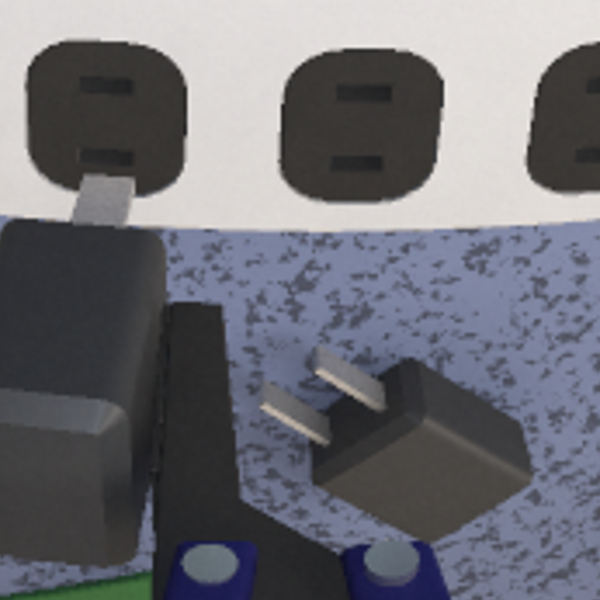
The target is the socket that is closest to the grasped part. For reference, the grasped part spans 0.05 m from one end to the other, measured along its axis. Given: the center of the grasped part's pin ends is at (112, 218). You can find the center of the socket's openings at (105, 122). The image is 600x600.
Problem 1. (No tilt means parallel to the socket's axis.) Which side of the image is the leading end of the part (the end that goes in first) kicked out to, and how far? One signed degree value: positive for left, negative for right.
-4°
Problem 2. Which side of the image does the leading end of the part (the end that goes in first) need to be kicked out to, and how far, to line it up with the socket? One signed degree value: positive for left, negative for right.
4°
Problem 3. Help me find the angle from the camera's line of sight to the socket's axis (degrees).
35 degrees
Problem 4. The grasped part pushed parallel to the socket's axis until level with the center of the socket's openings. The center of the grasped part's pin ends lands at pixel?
(125, 124)
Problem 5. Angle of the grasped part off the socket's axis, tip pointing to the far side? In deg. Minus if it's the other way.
2
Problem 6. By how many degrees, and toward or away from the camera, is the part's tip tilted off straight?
2 degrees, away from the camera.
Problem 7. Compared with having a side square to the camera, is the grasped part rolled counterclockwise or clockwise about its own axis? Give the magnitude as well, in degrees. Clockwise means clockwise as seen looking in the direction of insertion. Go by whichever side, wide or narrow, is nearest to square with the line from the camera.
counterclockwise, 14 degrees
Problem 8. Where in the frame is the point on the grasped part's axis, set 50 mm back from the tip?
(33, 493)
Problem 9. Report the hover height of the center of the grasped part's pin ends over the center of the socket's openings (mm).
22.2 mm
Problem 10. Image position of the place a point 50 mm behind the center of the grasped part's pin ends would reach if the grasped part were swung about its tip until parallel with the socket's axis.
(71, 510)
